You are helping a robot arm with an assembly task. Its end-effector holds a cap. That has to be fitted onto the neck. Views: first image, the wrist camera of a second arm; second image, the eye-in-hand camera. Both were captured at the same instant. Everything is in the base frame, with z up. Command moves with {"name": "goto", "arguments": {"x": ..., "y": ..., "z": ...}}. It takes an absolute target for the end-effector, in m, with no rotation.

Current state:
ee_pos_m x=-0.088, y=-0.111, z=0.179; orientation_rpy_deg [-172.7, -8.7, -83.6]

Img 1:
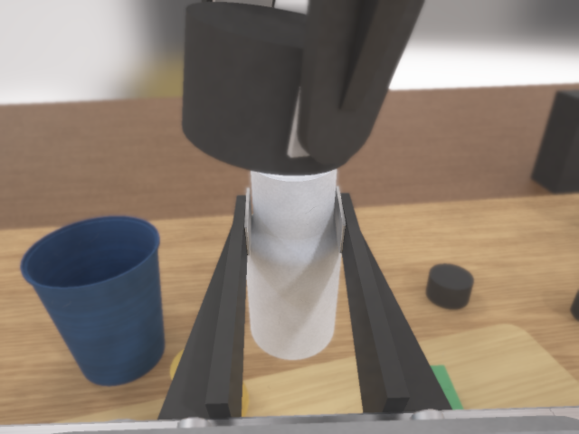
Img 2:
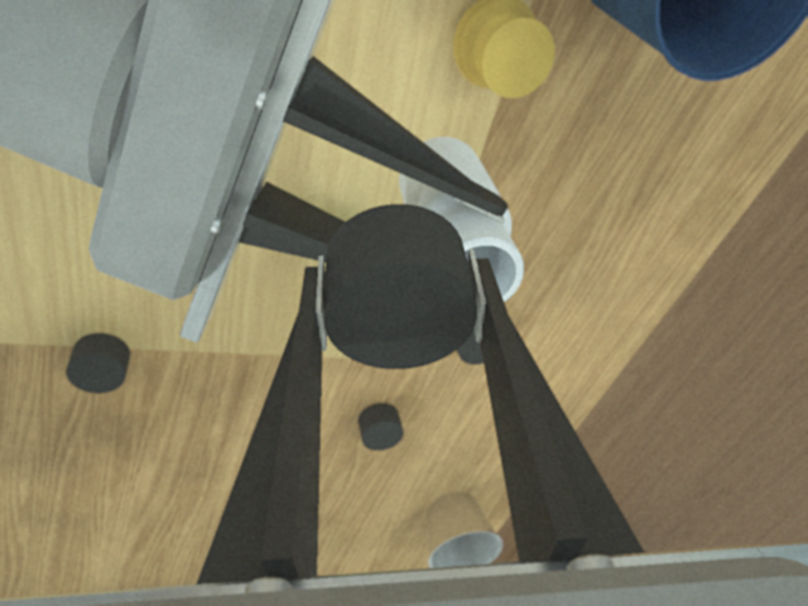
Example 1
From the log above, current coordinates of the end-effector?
x=-0.088, y=-0.111, z=0.179
